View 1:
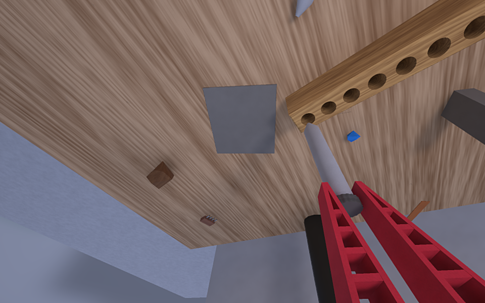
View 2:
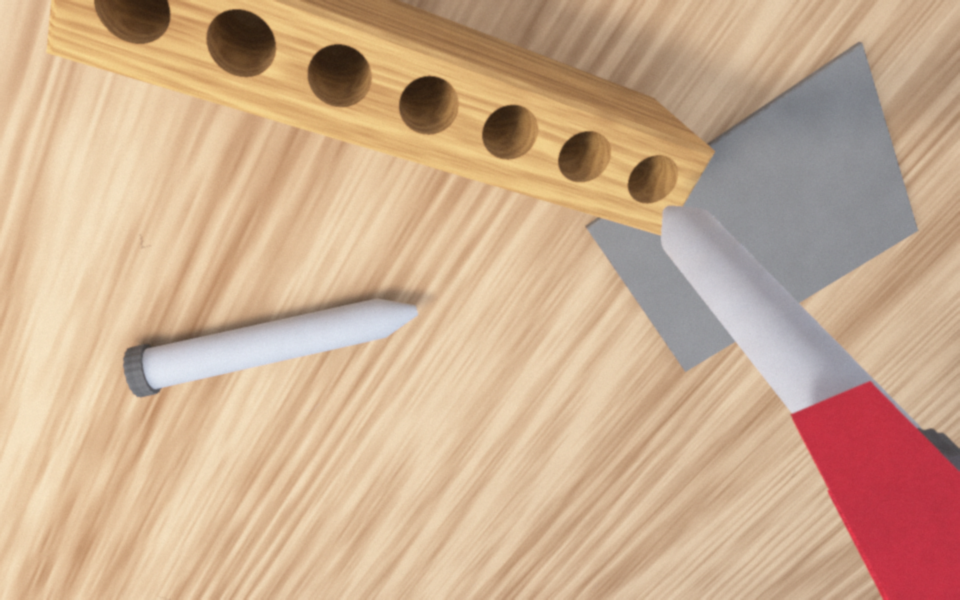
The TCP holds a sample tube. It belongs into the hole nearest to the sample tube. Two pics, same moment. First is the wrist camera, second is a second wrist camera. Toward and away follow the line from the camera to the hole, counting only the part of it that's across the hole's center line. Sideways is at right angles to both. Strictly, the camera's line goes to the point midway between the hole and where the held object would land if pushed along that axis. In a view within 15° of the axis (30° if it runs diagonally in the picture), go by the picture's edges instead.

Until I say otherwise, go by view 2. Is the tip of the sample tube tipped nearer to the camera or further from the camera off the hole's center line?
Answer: further
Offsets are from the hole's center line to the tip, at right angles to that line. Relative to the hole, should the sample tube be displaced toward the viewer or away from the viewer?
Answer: Toward the viewer
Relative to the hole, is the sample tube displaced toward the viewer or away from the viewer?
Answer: Away from the viewer
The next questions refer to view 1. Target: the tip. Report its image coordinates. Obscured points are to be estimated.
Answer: (308, 124)
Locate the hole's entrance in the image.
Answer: (307, 119)
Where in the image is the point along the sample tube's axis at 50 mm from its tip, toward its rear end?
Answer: (320, 151)
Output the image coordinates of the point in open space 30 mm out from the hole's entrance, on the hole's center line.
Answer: (312, 133)
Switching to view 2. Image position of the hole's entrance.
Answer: (652, 179)
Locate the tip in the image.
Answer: (669, 211)
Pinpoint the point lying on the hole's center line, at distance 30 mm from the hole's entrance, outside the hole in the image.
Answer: (693, 225)
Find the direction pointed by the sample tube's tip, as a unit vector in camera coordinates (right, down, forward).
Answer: [-0.16, -0.54, 0.83]
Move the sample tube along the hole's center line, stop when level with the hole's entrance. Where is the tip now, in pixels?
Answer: (649, 189)
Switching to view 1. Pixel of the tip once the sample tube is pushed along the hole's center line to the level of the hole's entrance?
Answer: (306, 117)
